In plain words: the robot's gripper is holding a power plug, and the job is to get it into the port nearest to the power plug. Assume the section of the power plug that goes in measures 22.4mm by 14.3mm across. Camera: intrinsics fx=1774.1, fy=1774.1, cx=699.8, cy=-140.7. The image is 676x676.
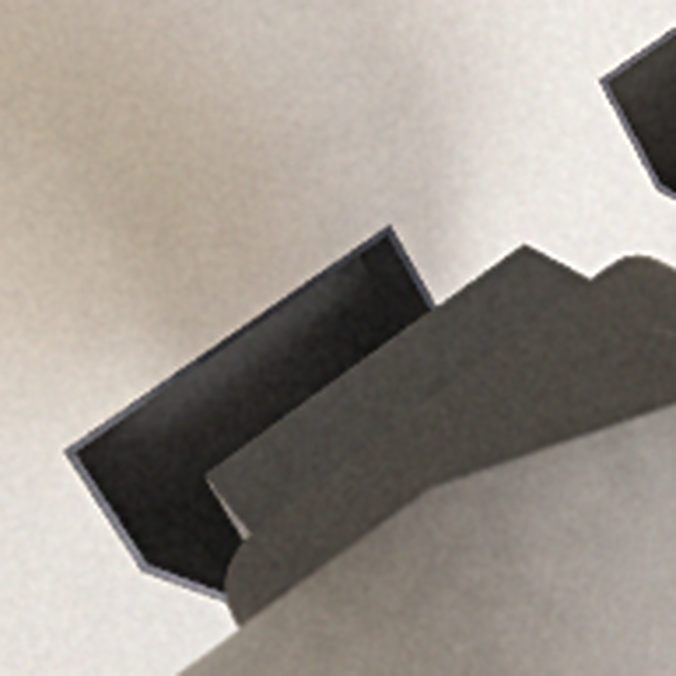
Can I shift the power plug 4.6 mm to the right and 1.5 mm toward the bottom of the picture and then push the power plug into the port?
No. That move goes the wrong way. Swing the power plug's rear end 3° toward the top of the picture, pivoting on its tip. Move the power plug 4.6 mm to the left and 1.5 mm toward the bottom of the picture. Then guide it straight in.
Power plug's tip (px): (424,446)
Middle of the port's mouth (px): (293,430)
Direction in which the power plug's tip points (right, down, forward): [-0.51, -0.04, 0.86]
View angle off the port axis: 23°
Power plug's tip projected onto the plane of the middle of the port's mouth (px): (362,396)
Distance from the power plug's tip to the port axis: 4.9 mm
